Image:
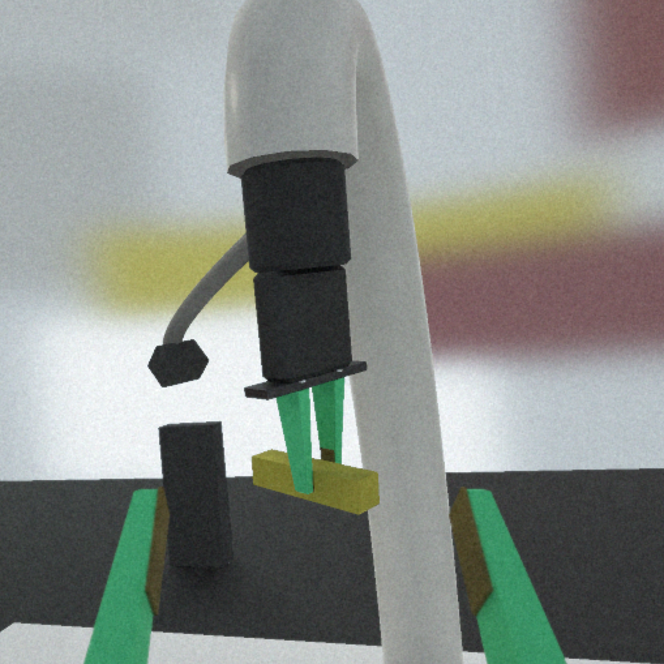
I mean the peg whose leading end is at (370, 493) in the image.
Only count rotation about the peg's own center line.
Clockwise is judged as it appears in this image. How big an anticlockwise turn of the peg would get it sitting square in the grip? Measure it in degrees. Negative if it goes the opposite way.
+1.3
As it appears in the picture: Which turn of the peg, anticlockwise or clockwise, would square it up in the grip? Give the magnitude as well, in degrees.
anticlockwise, 1.3°
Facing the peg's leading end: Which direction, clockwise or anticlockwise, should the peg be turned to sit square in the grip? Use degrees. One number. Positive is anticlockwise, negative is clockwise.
+1.3
